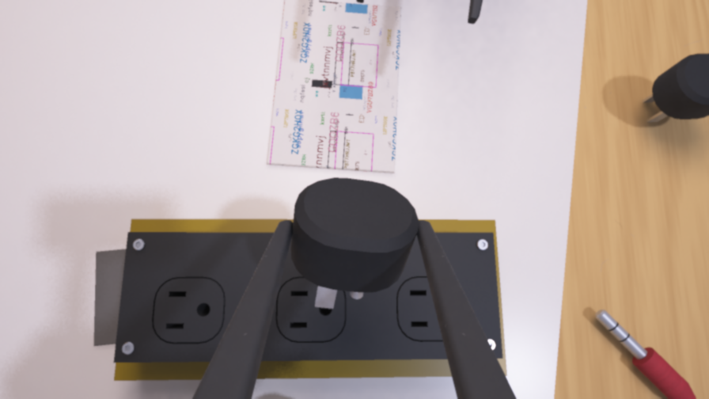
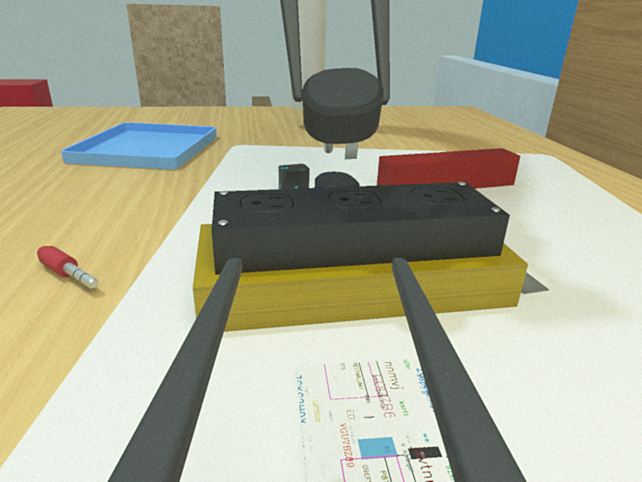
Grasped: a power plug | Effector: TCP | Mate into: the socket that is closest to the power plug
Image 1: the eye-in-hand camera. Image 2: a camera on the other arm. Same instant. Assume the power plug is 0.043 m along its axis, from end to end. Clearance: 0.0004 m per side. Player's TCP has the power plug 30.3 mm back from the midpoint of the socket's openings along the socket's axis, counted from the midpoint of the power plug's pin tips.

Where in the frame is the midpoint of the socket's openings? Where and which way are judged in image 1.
(311, 309)
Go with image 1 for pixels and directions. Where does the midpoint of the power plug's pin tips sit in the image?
(339, 292)
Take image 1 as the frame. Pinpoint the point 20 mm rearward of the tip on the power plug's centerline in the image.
(347, 256)
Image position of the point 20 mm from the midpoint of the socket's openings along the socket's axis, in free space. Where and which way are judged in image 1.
(308, 309)
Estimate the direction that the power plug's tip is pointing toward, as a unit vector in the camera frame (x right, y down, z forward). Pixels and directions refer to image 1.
[-0.15, 0.72, 0.68]
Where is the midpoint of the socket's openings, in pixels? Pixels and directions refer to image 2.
(354, 198)
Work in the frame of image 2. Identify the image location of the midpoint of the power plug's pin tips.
(339, 149)
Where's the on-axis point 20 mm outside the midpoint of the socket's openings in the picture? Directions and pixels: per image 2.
(356, 164)
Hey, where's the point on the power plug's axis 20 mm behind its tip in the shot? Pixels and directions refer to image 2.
(341, 122)
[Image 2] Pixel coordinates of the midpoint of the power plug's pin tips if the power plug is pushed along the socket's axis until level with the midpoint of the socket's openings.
(337, 203)
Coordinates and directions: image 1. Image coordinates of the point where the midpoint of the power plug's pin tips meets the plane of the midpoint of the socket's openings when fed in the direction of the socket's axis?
(339, 294)
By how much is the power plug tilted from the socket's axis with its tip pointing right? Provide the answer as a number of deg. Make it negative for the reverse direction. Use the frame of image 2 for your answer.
-1
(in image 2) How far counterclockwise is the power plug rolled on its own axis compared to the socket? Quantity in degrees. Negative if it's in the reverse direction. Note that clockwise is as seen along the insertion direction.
-5
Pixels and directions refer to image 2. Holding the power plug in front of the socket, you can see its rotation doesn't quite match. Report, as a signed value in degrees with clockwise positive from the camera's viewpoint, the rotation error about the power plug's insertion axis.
+5 degrees
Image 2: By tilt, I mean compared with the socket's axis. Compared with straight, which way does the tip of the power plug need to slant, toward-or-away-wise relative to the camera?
Toward the camera
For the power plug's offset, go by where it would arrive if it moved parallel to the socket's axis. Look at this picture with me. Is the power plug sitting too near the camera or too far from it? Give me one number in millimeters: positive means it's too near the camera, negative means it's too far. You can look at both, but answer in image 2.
+8 mm
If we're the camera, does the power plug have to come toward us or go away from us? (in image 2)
away from us
